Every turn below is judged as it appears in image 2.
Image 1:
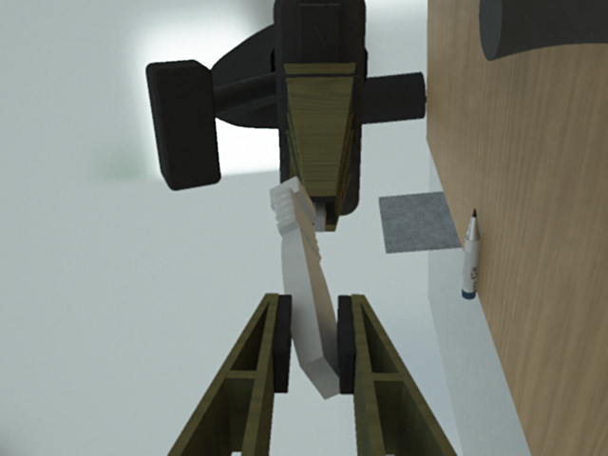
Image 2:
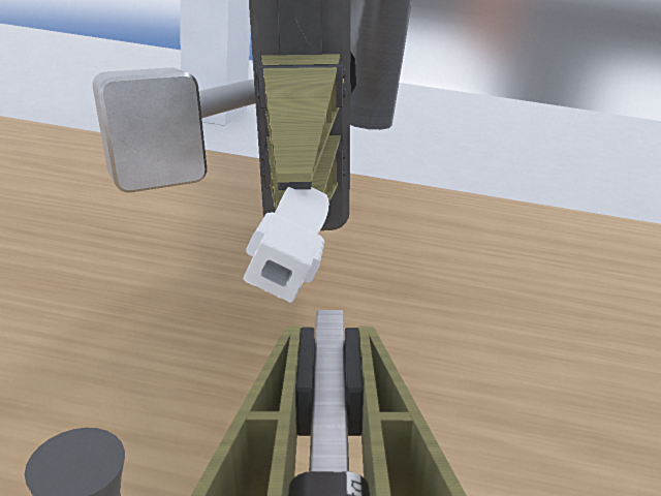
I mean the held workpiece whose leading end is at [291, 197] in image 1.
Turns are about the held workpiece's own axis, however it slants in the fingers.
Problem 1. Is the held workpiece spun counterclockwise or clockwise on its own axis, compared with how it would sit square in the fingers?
clockwise
